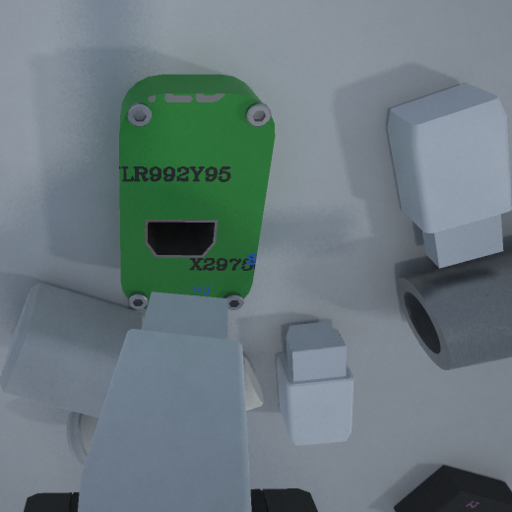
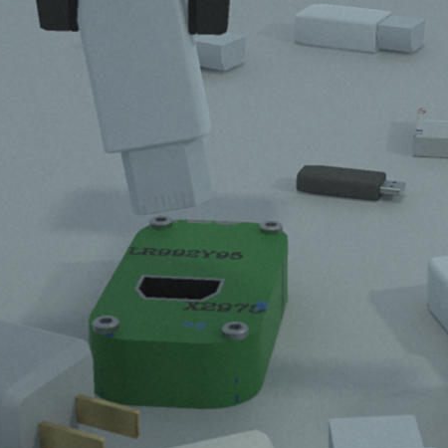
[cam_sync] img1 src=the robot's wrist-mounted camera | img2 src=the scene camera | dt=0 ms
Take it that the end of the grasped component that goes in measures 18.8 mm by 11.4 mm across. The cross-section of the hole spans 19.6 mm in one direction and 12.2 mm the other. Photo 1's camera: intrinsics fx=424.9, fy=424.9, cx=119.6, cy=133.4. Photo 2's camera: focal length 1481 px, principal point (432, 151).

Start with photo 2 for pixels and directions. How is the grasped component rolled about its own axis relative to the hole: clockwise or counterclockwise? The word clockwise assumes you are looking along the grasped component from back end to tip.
Counterclockwise

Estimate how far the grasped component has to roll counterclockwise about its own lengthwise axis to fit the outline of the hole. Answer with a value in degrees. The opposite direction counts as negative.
-4

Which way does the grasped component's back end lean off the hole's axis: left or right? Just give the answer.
Left

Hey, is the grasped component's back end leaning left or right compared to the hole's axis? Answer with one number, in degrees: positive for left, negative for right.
+10

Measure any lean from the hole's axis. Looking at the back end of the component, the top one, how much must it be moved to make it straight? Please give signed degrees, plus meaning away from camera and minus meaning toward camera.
-13°

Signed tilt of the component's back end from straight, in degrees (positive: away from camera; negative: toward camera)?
+13°

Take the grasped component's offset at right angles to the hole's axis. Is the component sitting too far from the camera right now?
No

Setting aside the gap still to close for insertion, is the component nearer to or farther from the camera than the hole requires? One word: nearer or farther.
nearer

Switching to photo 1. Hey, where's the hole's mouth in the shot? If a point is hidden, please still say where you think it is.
(180, 238)

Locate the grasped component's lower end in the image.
(189, 314)

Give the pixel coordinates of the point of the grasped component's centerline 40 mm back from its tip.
(170, 468)

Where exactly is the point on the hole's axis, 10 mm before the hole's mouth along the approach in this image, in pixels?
(184, 261)

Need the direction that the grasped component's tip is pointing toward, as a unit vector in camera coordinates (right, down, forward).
[0.23, -0.23, 0.95]

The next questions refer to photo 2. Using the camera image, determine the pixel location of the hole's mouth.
(178, 288)

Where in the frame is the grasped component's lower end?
(172, 206)

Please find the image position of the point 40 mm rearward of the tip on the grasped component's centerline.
(139, 44)

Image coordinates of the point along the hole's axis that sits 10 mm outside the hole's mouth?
(177, 251)

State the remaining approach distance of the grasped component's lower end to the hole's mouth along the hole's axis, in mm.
24 mm

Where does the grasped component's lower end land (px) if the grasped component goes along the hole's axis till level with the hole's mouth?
(174, 296)

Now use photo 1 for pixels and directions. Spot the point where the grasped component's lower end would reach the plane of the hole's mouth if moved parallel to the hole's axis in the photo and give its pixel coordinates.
(179, 251)

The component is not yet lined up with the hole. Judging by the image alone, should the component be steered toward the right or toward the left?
Toward the right

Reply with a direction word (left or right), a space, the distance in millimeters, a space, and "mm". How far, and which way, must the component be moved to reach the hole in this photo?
right 1 mm

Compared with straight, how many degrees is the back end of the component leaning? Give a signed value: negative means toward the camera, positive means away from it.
-13°

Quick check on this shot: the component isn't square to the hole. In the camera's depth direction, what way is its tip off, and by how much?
Away from the camera, 13°
